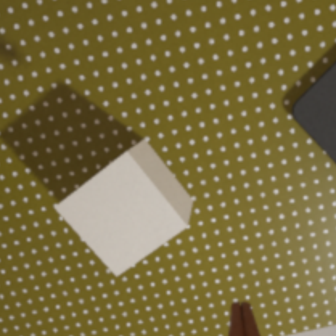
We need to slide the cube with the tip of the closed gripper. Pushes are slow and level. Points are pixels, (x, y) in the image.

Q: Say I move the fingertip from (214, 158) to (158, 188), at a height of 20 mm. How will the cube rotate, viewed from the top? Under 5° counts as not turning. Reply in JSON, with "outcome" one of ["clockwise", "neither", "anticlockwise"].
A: {"outcome": "neither"}
